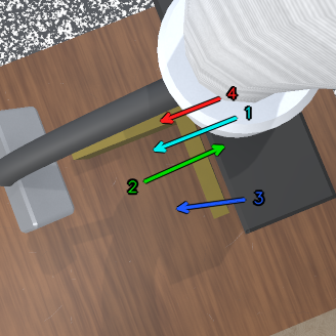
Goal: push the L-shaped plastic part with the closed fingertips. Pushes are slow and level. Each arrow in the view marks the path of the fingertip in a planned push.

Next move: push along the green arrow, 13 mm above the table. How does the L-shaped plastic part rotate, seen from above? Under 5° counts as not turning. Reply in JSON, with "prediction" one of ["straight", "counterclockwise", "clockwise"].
{"prediction": "counterclockwise"}

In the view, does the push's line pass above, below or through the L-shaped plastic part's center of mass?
Below it

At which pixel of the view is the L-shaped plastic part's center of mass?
(165, 146)

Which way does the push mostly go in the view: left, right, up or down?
right

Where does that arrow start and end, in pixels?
From (145, 181) to (222, 146)
